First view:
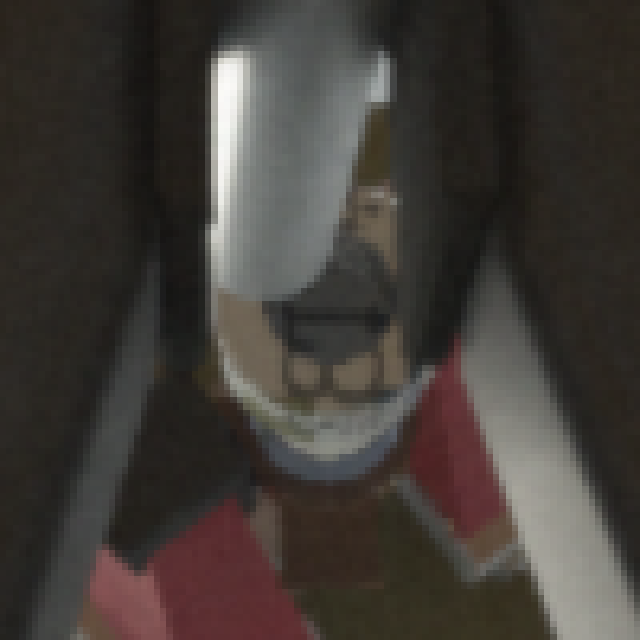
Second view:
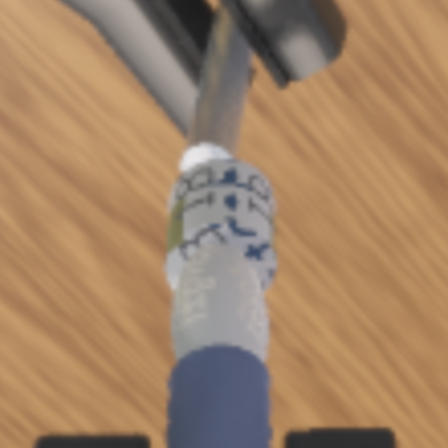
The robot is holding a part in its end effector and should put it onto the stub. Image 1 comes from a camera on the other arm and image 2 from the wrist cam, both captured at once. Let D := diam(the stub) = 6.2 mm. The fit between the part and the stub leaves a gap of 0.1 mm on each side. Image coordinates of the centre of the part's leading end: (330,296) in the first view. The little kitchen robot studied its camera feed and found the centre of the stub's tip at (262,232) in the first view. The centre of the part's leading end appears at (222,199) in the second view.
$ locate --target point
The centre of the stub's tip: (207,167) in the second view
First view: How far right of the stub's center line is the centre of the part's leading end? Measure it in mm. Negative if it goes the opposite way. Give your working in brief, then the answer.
Leading end at (330,296), stub at (262,232)
Gap along the axis ≈ 10.0 mm
Pushed straight on, it lands at (344,243)
Its miss has a component of 82.6 px right
Scale that way ≈ 22.72 px/mm
Offset = 82.6 / 22.72 = 3.6 mm
Answer: +3.6

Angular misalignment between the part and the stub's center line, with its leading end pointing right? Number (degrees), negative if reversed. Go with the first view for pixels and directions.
-2

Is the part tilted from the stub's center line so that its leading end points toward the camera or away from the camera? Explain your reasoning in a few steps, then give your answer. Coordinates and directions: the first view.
Leading end at (330,296)
50 mm back along its center line: (326,419)
If it were straight, that would be at (280,475)
The difference has a component of 63.4 px away from the camera
At about 15.12 px/mm, that's 63.4 / 15.12 = 4.2 mm
Its back end leans asin(4.2 / 50) = 5° that way, so its leading end points toward the camera
Answer: Toward
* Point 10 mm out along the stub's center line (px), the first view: (254,286)
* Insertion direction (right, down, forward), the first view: [0.08, -0.34, -0.94]
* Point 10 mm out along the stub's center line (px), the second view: (198,217)
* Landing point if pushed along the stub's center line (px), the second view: (230,150)

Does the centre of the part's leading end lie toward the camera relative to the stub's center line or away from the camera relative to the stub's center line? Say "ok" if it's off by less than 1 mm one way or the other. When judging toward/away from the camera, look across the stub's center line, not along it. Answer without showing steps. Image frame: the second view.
Toward

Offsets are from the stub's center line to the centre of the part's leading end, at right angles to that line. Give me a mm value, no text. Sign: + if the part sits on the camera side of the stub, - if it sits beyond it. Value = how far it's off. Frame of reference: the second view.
2.9

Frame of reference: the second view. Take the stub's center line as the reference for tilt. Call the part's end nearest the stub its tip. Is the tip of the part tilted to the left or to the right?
The tip is tilted to the left.

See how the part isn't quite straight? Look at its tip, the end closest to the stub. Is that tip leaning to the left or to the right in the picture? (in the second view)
Left
